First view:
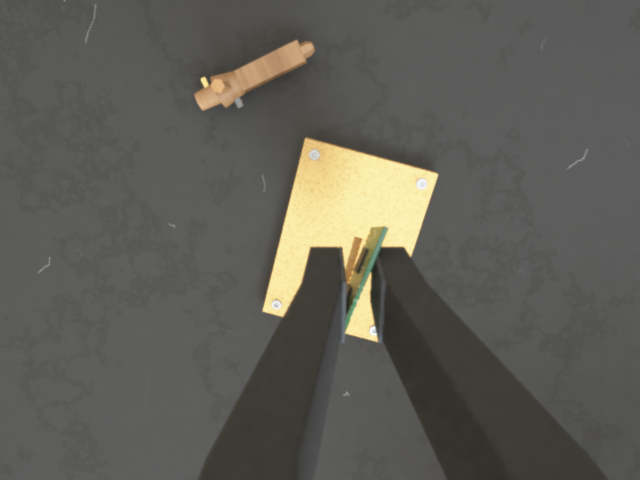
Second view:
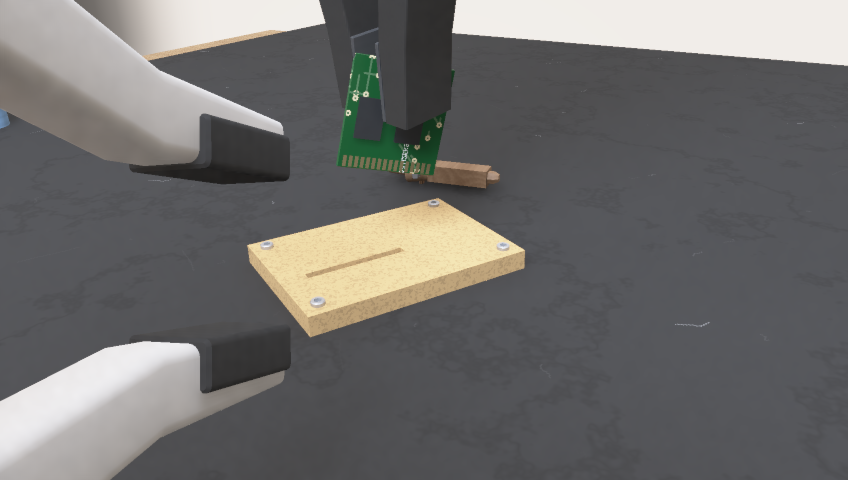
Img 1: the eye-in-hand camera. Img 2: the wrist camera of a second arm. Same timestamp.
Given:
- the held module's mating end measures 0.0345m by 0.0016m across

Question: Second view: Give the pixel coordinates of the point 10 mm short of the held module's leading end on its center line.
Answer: (391,141)
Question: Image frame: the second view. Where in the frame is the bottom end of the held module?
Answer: (386,170)
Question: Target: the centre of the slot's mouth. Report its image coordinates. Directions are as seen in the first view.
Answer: (347,275)
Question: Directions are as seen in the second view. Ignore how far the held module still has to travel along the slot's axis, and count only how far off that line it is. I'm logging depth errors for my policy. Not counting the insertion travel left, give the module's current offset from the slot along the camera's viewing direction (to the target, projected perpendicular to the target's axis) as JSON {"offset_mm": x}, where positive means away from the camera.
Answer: {"offset_mm": 6}
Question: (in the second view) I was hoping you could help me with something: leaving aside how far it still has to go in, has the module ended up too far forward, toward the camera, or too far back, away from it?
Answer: back
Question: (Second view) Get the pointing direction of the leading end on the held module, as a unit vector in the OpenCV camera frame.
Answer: [-0.20, 0.93, 0.30]
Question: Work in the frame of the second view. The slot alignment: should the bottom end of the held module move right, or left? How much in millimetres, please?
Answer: left, 12 mm
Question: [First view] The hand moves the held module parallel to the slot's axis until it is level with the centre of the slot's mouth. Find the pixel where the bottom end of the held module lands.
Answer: (354,248)
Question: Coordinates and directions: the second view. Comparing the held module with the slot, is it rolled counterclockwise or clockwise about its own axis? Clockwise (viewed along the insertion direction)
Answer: clockwise
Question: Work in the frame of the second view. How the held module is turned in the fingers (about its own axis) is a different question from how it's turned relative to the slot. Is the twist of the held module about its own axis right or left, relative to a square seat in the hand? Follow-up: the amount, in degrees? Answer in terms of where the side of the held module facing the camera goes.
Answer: left, 22°
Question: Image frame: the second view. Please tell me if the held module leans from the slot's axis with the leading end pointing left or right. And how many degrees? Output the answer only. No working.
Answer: left, 13°
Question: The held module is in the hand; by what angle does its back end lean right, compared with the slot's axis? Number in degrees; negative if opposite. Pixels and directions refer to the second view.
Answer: +13
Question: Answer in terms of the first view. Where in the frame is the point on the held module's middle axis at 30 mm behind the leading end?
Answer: (362,277)
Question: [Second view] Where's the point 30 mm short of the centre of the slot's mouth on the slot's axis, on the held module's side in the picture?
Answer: (351,179)
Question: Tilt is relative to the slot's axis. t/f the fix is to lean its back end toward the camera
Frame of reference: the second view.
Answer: true
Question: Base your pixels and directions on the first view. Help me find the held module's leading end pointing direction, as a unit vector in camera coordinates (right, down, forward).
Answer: [0.00, -0.02, 1.00]
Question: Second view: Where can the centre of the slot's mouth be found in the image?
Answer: (356,261)
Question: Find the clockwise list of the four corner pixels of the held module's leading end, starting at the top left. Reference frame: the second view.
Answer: (335,165), (431,174), (433,175), (337,166)
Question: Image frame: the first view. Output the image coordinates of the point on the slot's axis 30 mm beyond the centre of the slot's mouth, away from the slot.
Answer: (347,301)
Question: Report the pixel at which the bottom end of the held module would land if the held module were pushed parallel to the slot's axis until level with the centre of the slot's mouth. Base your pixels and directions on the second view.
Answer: (389,251)
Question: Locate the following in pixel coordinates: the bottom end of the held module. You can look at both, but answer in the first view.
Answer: (355,270)
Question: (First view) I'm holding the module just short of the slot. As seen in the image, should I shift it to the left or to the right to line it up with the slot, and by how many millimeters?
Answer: To the left, 3 mm
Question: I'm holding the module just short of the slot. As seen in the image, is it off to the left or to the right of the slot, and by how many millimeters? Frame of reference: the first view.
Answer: To the right, 3 mm
